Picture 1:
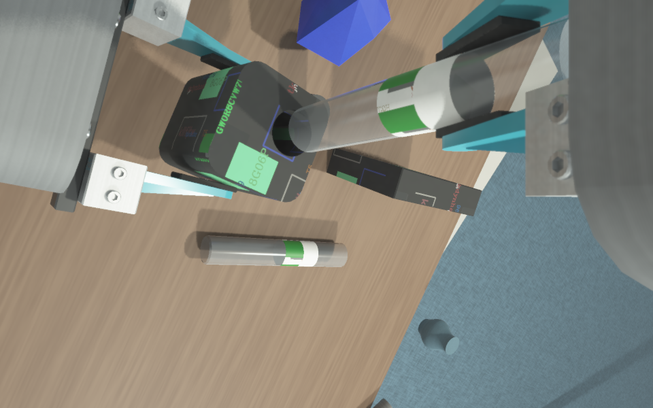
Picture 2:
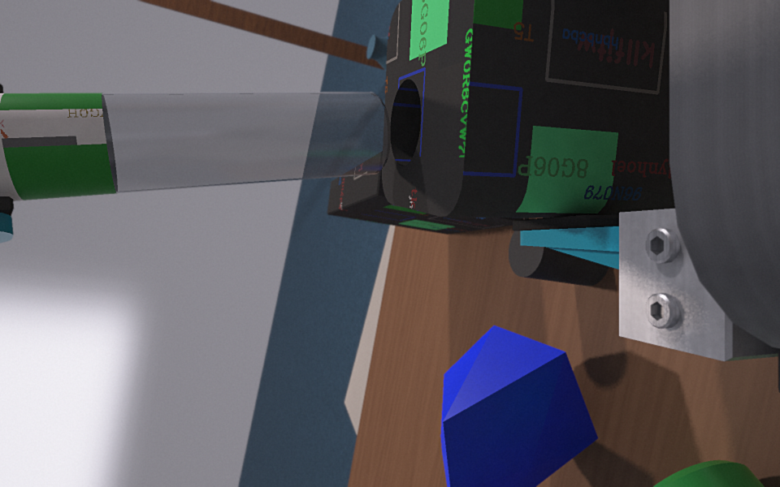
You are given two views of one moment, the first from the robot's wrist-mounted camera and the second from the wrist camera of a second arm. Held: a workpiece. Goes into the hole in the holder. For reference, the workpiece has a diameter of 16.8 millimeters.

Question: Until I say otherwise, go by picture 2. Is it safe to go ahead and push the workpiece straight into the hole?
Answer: No. Swing the workpiece's back end 5 degrees up in the image and 5 degrees away from the camera, pivoting on its tip. Shift the workpiece 2.5 mm up in the image and 2.0 mm towards the camera. Then guide it straight in.
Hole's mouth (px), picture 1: (292, 133)
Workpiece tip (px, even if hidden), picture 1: (306, 130)
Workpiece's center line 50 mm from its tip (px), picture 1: (401, 106)
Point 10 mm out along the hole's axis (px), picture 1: (307, 133)
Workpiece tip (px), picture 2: (375, 133)
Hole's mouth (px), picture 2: (404, 123)
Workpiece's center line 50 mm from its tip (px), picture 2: (104, 144)
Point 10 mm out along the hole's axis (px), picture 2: (358, 119)
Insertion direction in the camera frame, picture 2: [0.94, -0.01, 0.34]
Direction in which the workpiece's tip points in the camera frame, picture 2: [0.91, -0.12, 0.40]
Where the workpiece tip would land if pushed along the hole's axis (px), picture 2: (400, 135)
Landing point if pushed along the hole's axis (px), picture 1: (298, 130)
